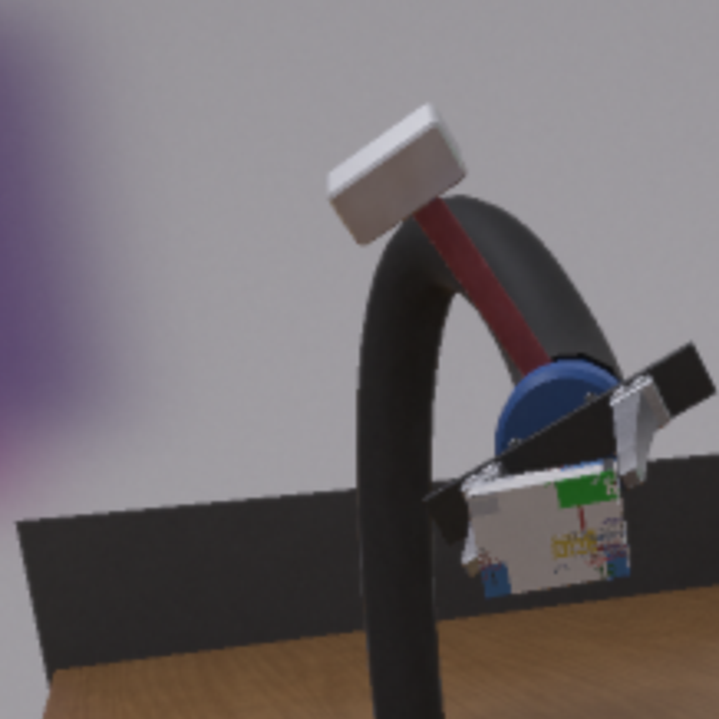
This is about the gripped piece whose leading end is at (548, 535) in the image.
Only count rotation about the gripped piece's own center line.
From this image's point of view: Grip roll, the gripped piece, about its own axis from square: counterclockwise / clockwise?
clockwise
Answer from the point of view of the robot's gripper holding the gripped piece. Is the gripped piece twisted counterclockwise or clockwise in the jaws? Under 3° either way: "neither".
counterclockwise
